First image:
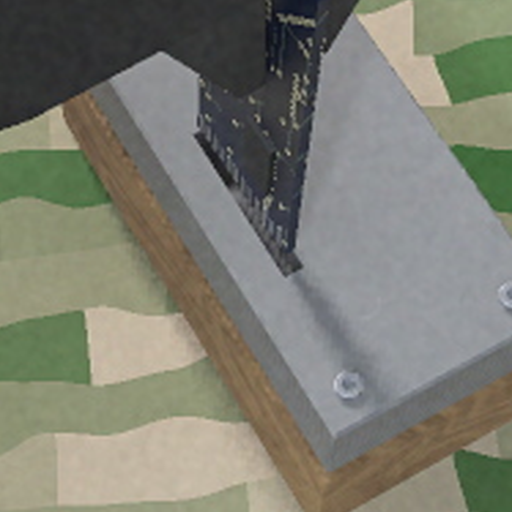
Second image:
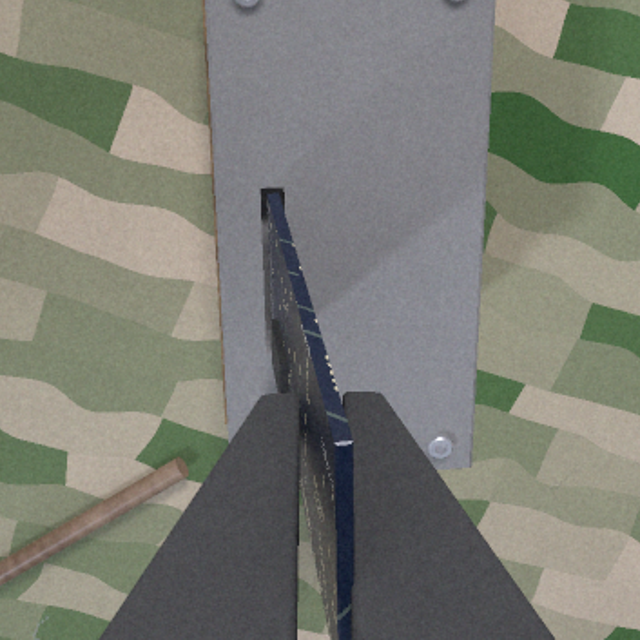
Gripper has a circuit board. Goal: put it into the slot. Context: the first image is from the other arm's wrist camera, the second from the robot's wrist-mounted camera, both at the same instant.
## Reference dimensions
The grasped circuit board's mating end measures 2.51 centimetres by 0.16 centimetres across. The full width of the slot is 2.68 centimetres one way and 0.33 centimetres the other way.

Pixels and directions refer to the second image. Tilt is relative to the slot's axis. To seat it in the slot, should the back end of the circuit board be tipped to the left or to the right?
left
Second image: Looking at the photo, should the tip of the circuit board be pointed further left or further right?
It should be pointed further right.
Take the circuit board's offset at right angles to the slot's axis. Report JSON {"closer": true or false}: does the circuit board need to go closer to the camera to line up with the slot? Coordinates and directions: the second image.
{"closer": false}
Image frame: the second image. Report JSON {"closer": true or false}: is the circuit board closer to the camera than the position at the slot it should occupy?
{"closer": true}
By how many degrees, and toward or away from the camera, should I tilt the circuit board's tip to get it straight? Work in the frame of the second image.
4 degrees, toward the camera.
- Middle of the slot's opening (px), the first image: (247, 199)
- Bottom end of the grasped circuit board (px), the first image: (245, 187)
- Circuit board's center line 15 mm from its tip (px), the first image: (249, 130)
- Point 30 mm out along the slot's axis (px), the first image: (250, 98)
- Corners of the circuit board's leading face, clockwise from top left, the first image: (197, 126), (206, 122), (294, 251), (284, 255)
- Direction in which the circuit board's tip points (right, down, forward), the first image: [-0.04, 0.47, 0.88]
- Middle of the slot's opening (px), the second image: (274, 272)
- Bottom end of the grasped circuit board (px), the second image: (275, 276)
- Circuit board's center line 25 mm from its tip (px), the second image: (298, 368)
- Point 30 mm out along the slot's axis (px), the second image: (283, 401)
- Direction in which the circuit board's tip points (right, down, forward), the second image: [-0.18, -0.29, 0.94]
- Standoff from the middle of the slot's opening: 2 mm
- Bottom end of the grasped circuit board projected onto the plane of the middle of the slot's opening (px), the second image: (275, 267)
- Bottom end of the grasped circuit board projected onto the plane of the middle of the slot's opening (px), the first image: (244, 195)
